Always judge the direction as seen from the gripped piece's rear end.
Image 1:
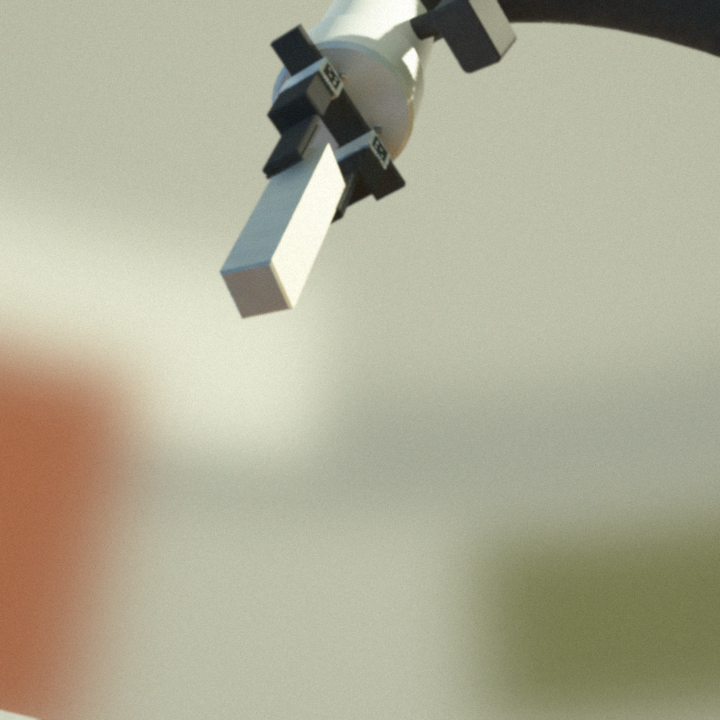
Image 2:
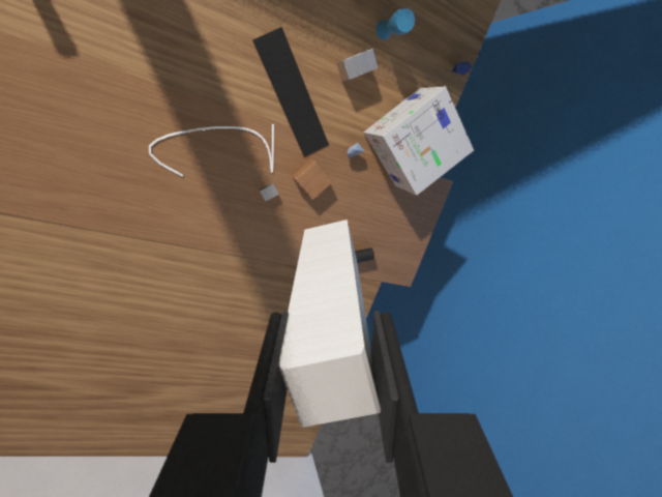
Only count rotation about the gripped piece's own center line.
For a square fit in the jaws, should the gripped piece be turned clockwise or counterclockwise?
clockwise
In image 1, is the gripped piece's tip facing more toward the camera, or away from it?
toward
